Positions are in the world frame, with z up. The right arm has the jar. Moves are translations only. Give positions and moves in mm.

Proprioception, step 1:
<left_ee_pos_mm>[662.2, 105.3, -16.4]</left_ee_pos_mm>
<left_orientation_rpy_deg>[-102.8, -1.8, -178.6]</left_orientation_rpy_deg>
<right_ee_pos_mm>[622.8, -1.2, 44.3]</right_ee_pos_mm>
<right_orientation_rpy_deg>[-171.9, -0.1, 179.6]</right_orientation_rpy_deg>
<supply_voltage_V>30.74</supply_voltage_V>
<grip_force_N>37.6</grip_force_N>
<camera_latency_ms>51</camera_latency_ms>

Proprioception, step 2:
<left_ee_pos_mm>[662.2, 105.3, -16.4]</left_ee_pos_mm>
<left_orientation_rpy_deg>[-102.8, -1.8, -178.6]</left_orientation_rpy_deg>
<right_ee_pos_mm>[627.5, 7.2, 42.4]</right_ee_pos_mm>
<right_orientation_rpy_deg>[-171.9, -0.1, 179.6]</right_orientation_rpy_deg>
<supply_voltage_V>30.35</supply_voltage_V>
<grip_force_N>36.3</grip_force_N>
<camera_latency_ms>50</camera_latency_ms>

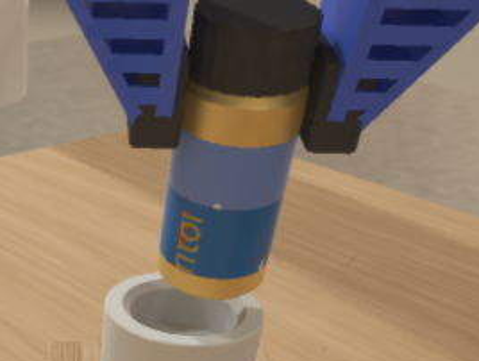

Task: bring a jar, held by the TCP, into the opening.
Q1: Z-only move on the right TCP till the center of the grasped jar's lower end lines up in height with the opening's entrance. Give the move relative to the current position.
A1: [0.0, 0.0, -8.4]
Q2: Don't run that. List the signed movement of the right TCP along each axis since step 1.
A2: [4.7, 8.4, -1.9]
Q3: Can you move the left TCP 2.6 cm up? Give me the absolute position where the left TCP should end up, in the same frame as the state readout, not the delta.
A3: [662.2, 105.3, 9.6]
